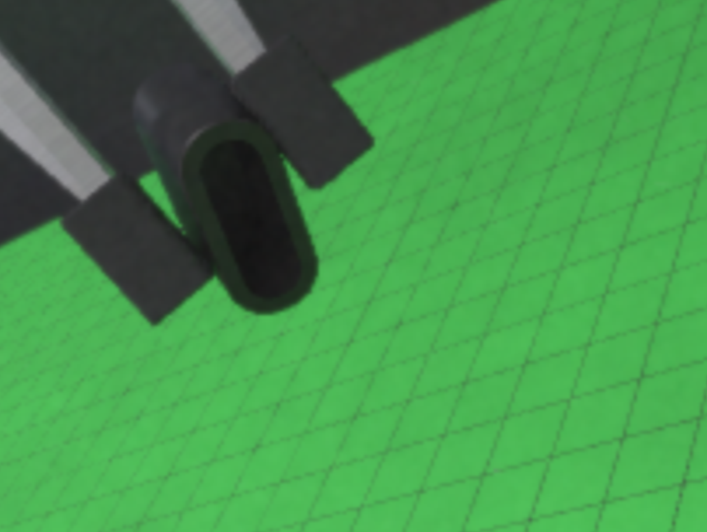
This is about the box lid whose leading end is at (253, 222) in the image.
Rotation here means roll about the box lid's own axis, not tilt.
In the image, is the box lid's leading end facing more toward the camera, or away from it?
toward
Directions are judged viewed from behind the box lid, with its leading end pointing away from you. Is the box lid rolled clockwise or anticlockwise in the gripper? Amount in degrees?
18° anticlockwise
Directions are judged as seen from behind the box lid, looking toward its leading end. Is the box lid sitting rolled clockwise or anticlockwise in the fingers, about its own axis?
anticlockwise
